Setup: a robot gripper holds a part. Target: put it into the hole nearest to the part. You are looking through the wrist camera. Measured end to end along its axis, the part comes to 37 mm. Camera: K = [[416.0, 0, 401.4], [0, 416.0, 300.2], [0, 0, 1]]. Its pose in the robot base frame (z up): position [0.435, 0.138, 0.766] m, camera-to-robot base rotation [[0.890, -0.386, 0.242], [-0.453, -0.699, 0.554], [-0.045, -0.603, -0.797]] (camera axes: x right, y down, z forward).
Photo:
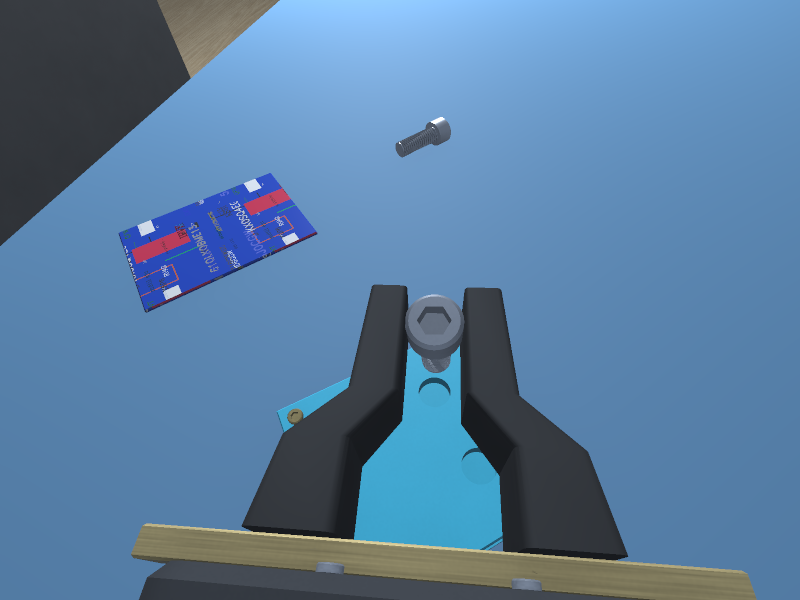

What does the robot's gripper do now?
Swing the part's rear end 13.7° farther from the camera, pivoting on its bottom. Shift the part 6.5 mm closer to the camera. Then guide it straight in.
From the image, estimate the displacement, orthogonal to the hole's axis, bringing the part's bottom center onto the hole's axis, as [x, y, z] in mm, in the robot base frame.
[-3.5, -5.5, 0.0]
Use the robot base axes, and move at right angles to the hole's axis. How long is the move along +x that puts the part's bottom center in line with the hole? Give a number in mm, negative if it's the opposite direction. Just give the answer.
-3.5
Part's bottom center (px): (436, 359)
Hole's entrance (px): (434, 391)
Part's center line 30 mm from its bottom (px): (434, 329)
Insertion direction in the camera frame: [0.04, 0.60, 0.80]
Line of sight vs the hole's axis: 24.8°
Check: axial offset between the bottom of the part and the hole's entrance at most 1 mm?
No
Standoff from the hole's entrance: 11.8 mm
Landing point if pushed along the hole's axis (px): (435, 375)
